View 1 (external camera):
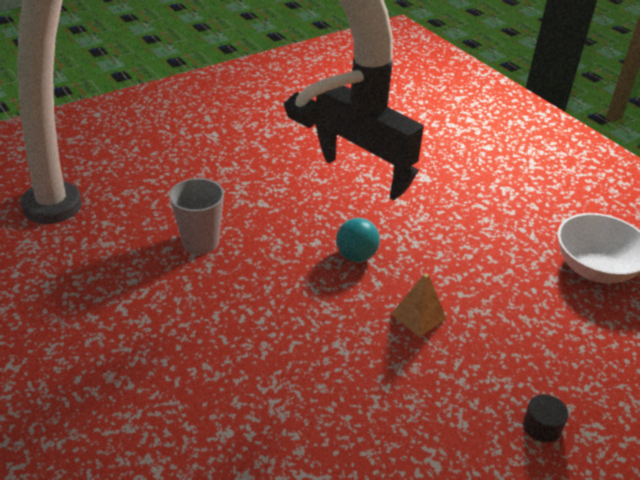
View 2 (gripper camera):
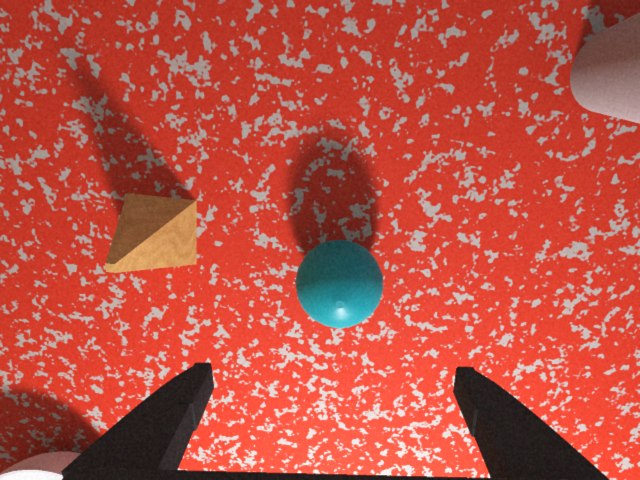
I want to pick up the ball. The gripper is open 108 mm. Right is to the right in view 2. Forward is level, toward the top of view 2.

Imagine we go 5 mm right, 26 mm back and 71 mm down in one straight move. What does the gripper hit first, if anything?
Nothing
